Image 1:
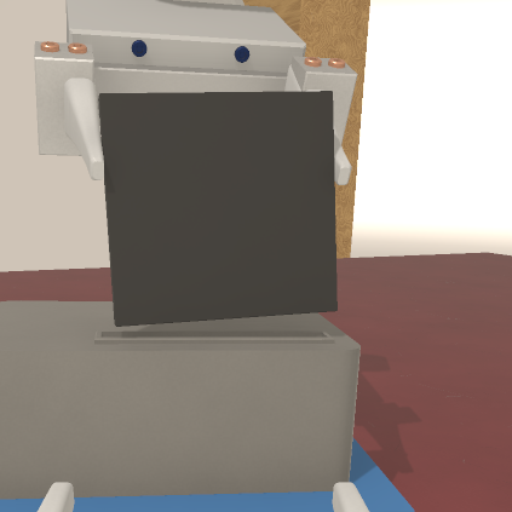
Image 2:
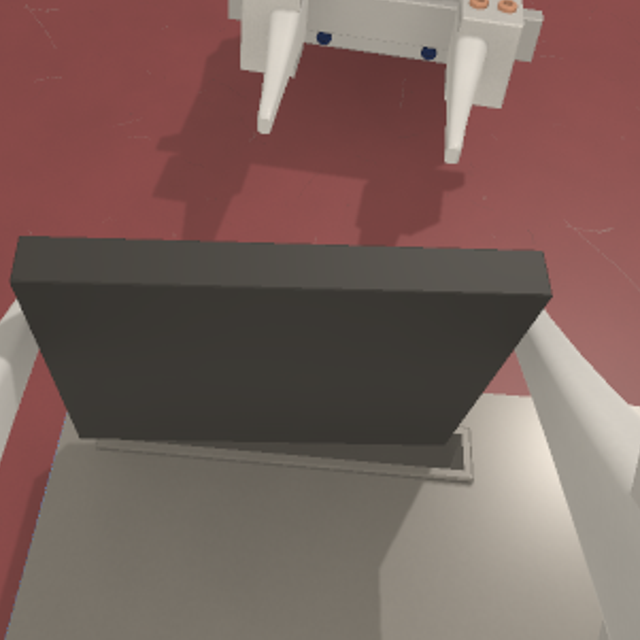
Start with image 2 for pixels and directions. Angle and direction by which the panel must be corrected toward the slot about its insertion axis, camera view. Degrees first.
5.2° clockwise

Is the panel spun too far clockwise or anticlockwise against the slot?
anticlockwise

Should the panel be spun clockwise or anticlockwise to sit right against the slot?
clockwise

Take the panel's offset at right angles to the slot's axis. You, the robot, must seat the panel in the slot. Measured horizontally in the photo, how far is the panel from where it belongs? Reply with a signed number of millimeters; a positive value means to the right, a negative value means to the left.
-3.6 mm

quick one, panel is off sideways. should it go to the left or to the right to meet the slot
to the right

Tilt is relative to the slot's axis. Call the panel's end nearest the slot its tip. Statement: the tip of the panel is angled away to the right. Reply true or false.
false

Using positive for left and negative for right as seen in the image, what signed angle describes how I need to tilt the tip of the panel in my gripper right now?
-3.0°

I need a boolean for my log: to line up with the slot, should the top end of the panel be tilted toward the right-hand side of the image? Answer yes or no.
no

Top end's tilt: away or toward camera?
toward

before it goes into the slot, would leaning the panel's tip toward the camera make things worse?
no
